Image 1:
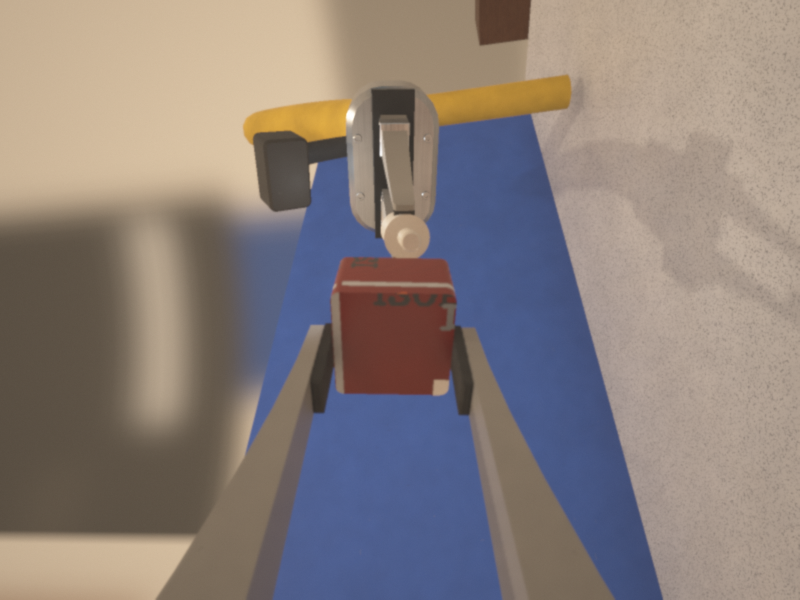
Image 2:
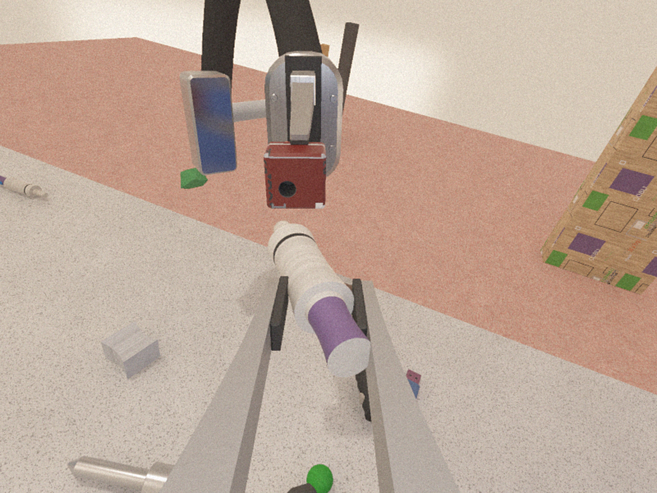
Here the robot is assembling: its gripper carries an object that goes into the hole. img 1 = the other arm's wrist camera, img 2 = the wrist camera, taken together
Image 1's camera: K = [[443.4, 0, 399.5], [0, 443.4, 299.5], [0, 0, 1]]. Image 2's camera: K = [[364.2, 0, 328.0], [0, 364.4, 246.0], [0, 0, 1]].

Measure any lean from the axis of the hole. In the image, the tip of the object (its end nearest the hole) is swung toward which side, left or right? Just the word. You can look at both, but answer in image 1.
right
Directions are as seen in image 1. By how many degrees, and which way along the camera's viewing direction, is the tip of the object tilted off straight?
16° toward the camera
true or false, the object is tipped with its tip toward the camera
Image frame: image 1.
true
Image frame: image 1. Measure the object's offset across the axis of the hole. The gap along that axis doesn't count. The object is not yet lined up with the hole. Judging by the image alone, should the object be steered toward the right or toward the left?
Toward the left
